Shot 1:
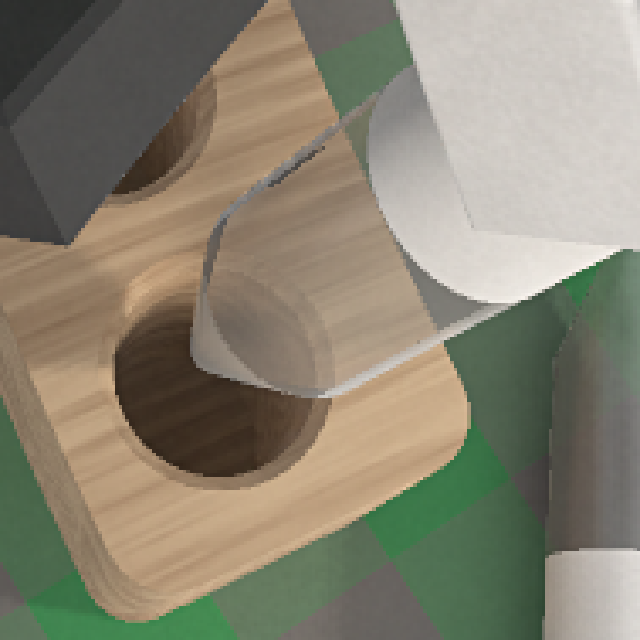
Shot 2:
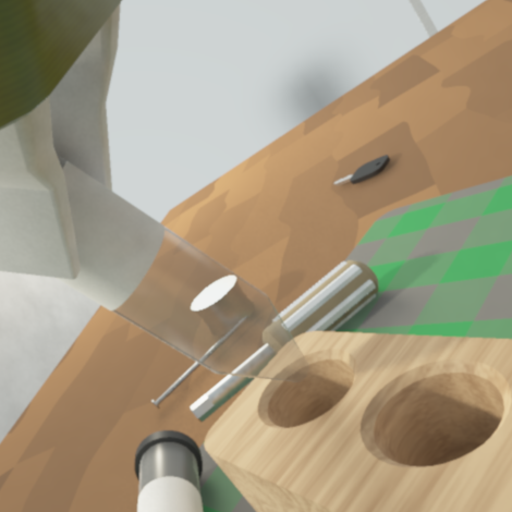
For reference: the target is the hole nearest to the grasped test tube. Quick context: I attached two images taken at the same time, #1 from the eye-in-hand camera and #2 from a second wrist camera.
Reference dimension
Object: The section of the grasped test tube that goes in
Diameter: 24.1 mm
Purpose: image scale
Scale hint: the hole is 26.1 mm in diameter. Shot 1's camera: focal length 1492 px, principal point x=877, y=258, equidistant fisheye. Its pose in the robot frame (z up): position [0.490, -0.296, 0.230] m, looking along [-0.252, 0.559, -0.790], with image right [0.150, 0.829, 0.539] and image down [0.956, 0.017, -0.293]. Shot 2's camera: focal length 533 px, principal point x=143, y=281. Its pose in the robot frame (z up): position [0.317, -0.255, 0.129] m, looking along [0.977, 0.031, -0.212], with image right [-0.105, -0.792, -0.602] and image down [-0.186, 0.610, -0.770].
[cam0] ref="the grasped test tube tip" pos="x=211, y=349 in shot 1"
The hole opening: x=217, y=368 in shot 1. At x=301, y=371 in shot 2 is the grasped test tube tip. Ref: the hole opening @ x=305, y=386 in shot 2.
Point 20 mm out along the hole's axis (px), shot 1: x=243, y=326
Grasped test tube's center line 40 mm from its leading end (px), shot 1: x=393, y=230
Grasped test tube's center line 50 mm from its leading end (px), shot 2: x=148, y=275
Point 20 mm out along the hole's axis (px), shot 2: x=264, y=331
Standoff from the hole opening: 5 mm
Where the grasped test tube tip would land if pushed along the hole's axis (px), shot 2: x=311, y=385
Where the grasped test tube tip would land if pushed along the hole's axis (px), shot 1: x=206, y=358
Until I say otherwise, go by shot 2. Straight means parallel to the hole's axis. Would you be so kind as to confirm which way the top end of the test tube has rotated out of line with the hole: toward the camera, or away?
Toward
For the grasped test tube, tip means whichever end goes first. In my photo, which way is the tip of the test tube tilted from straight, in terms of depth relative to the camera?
Away from the camera
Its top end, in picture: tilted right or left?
left
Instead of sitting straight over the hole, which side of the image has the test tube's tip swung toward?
Right
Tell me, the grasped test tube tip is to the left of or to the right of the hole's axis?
Right
